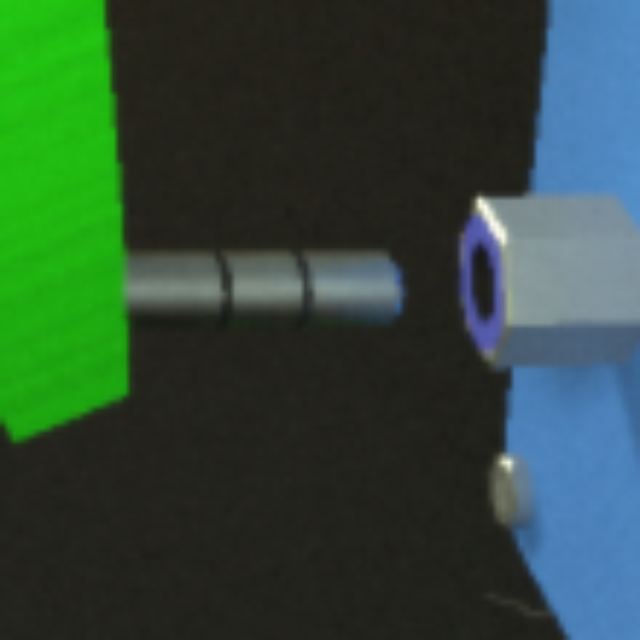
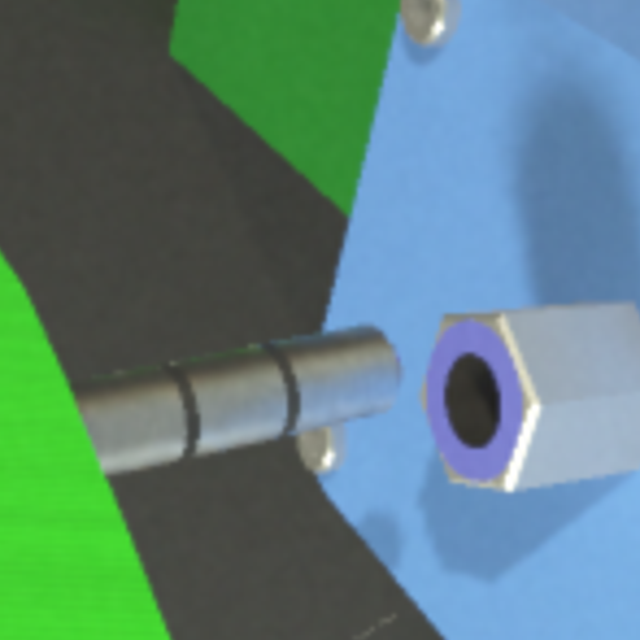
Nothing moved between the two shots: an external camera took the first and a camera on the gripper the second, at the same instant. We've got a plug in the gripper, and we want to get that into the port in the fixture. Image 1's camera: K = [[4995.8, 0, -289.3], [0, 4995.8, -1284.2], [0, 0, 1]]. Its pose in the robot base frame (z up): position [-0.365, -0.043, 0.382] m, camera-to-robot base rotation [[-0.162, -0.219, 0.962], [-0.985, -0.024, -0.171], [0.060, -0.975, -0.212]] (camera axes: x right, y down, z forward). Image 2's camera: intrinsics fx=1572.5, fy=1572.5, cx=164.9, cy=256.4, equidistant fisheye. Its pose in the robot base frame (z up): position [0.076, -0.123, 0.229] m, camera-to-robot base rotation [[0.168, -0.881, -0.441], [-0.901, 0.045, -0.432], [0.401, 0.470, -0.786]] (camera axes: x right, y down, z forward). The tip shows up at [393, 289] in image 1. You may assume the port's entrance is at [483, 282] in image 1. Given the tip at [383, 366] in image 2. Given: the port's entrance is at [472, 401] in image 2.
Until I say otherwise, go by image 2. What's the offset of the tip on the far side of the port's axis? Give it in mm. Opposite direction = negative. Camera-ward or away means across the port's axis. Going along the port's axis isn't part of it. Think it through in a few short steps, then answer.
Image 2: tip at [383, 366], port at [472, 401]
Image 1: tip at [393, 289], port at [483, 282]
Let g be the gap along the axis, d the offset away from image 2's camera, and s the offset downward in image 2
s ≈ -3.2 mm
In image 2 it looks 5.9 mm out along the axis: 0.81 g + 0.59 d + 0.01 s = 5.9
In image 1 it looks 0.3 mm across the axis (down is positive): 1.0 d - 0.09 s = 0.3
Solving: g = 7.3 mm, d = 0.0 mm
Answer: 0.0
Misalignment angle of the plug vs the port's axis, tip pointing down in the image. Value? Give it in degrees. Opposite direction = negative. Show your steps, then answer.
Tip at [383, 366]
20 mm back along its center line: [127, 421]
If it were straight, that would be at [122, 390]
The difference has a component of 31.2 px down in the image
At about 15.62 px/mm, that's 31.2 / 15.62 = 2.0 mm
Its rear end leans asin(2.0 / 20) = 6° that way, so its tip points up in the image
Answer: -6
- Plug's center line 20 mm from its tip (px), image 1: [183, 291]
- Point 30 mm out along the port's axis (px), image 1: [156, 292]
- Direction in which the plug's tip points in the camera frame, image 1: [0.96, 0.07, 0.26]
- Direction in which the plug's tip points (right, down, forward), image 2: [0.88, -0.14, 0.45]
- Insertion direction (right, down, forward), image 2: [0.90, -0.04, 0.43]
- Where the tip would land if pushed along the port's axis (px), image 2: [467, 357]
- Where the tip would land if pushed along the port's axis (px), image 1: [472, 286]
